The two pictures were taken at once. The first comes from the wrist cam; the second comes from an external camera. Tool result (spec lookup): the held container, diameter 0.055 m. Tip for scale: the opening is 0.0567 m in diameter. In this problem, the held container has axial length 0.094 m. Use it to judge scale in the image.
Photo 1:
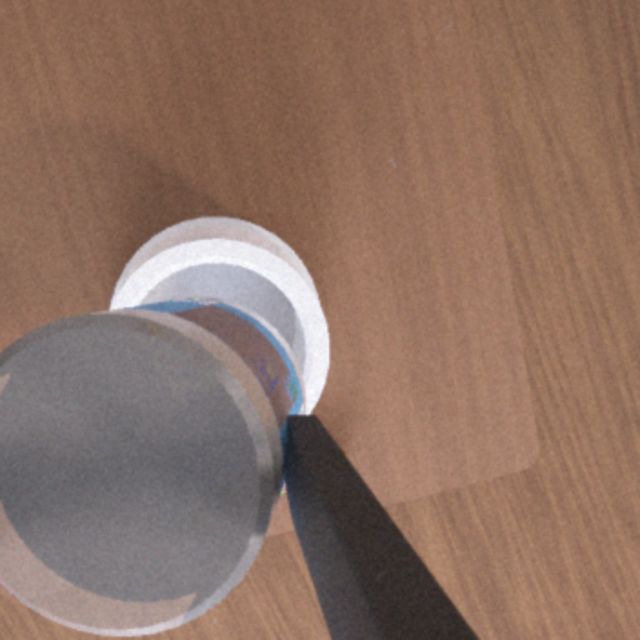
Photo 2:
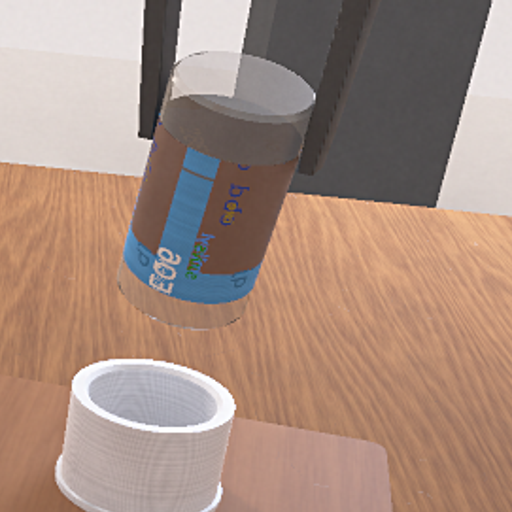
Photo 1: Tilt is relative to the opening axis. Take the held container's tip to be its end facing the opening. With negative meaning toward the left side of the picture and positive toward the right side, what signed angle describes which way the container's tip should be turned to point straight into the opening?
-9°

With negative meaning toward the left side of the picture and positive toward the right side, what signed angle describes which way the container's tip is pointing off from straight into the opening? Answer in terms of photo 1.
+9°

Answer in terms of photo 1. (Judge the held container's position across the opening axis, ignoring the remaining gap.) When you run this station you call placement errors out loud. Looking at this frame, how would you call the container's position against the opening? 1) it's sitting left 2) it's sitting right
1

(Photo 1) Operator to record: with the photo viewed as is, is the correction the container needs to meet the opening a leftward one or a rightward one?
Rightward

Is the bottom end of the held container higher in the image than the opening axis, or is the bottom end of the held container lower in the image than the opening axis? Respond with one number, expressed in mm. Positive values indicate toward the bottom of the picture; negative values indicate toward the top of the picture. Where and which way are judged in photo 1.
0.9

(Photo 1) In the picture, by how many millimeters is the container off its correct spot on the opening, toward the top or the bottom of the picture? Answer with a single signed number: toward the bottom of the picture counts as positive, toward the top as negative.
+0.9 mm

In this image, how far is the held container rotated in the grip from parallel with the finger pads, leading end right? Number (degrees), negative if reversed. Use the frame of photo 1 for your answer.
9

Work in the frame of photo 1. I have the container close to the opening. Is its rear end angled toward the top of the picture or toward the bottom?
Top
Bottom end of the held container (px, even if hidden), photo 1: (201, 403)
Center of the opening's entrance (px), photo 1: (215, 355)
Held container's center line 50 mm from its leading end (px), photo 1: (162, 436)
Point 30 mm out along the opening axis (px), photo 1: (215, 381)
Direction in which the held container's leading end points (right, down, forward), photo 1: [0.16, -0.21, 0.96]
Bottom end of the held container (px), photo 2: (180, 292)
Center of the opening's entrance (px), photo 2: (153, 393)
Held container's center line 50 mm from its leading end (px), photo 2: (213, 187)
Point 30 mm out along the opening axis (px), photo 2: (164, 330)
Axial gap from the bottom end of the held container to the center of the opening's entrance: 48.0 mm
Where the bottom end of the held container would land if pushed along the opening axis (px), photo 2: (161, 395)
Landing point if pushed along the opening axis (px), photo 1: (203, 358)

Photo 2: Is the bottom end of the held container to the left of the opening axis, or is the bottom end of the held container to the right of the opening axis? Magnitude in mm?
Right, 3.8 mm
